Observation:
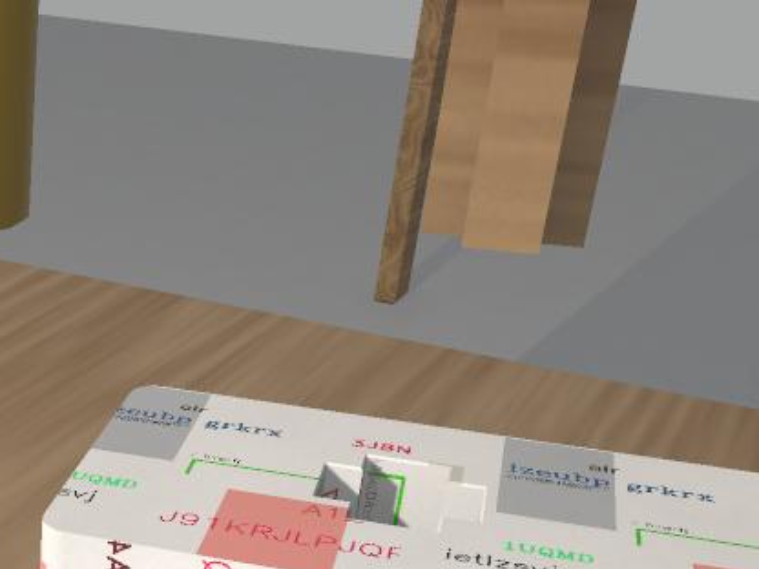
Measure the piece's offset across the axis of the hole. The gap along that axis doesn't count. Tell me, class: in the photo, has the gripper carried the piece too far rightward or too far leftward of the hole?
It has carried it too far rightward.
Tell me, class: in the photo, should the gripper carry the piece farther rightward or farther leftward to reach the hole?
It should carry it farther leftward.
